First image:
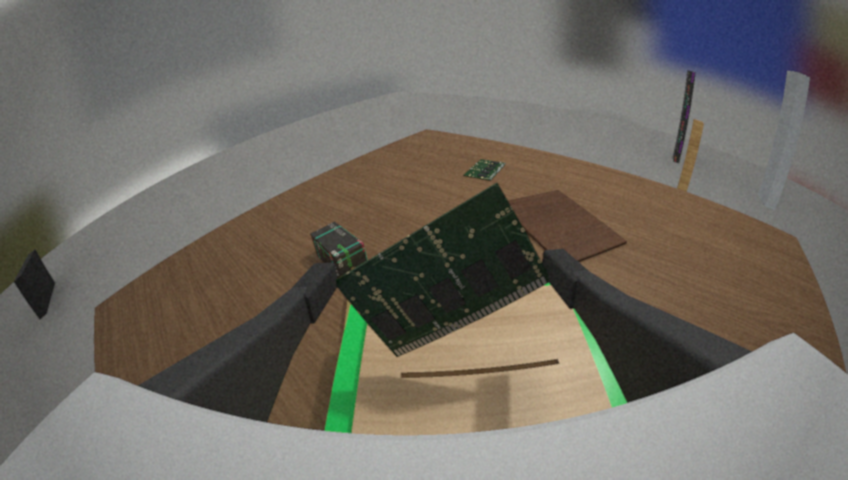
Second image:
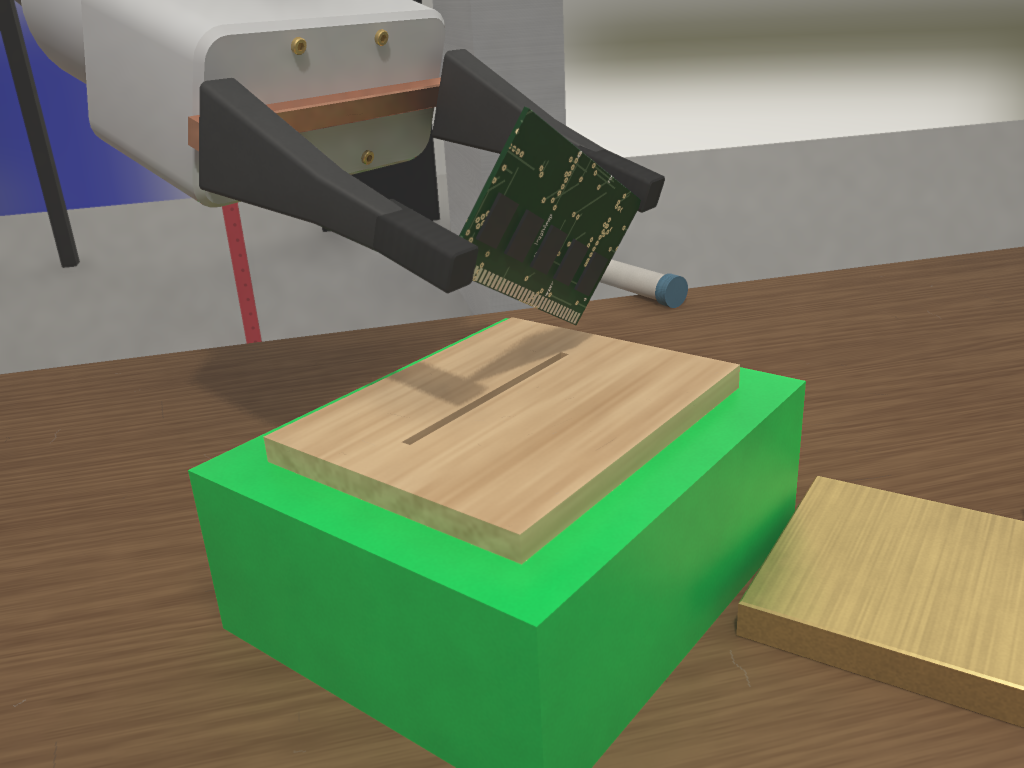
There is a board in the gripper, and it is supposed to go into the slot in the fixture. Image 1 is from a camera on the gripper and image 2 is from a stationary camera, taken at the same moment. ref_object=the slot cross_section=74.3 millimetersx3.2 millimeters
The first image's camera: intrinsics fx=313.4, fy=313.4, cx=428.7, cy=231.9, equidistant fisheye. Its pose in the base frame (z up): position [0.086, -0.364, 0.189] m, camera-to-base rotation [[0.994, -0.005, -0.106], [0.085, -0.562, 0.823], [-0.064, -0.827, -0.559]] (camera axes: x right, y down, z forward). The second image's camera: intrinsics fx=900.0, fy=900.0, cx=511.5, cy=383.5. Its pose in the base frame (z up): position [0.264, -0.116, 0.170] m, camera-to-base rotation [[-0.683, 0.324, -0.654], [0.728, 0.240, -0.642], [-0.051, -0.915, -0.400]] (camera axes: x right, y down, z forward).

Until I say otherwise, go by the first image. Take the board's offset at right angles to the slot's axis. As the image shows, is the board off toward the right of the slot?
No

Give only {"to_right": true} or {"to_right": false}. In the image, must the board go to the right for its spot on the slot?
{"to_right": true}

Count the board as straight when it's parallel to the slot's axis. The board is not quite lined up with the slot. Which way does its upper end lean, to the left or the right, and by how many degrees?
To the left, 32°

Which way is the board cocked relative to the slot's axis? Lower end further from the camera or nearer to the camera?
nearer

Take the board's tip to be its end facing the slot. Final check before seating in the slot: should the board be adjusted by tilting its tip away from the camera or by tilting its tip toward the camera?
It should be adjusted by tilting its tip 11° away from the camera.

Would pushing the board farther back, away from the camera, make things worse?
Yes

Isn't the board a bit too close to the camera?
No
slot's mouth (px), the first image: [482, 371]
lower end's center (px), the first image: [469, 323]
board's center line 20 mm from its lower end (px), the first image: [443, 286]
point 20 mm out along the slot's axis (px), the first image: [485, 346]
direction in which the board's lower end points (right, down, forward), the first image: [0.55, 0.80, 0.24]
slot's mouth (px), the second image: [493, 393]
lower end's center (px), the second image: [517, 300]
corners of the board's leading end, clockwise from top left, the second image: [446, 268], [570, 322], [574, 324], [450, 271]
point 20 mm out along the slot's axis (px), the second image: [489, 330]
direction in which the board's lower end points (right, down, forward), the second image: [-0.46, 0.88, 0.13]
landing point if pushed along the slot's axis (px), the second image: [522, 391]
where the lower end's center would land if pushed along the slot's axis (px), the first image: [468, 360]

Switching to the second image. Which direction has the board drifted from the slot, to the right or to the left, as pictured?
It has drifted to the right.
